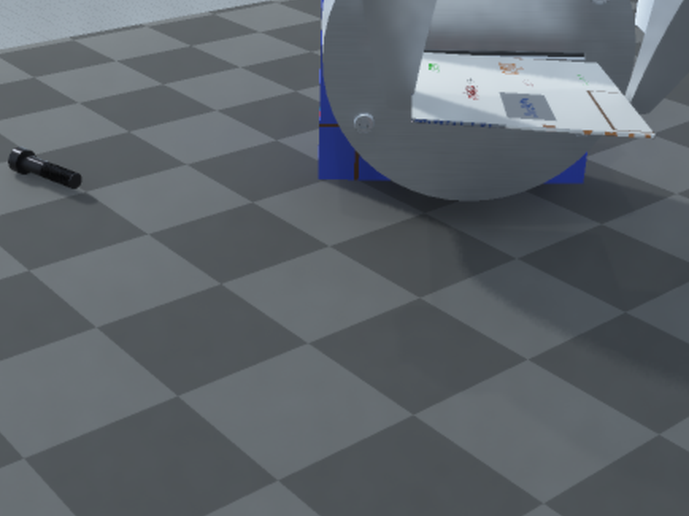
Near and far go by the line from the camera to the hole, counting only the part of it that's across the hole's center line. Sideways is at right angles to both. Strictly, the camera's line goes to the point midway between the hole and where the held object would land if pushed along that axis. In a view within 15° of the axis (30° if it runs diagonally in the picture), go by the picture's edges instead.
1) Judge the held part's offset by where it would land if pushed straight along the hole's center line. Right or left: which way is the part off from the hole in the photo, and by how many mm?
Right, 1.7 mm
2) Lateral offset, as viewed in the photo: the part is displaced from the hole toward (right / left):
Right
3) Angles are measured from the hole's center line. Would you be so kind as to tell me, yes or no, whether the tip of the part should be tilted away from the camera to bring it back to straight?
No
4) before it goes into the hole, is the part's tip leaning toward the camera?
no
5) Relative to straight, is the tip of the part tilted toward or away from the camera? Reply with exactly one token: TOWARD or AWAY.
AWAY
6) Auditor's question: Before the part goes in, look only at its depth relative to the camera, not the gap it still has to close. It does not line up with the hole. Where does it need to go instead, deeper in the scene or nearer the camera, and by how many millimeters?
Deeper in the scene, 2.1 mm
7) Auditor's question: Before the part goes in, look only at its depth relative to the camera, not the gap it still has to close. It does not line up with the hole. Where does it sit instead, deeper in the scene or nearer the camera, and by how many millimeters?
Nearer the camera, 2.1 mm
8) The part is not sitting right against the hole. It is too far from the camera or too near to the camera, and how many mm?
Too near to the camera, by 2.1 mm.
